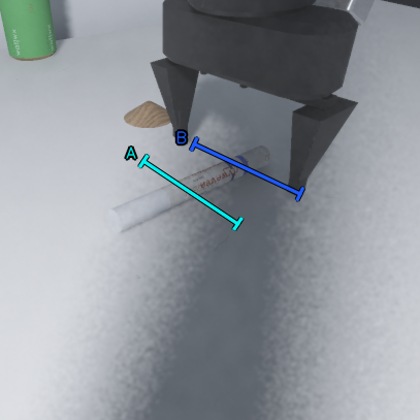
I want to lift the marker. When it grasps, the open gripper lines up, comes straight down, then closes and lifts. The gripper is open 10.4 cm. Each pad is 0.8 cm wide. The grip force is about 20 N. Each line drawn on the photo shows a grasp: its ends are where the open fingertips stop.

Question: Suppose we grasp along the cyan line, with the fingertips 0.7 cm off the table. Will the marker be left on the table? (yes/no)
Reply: no
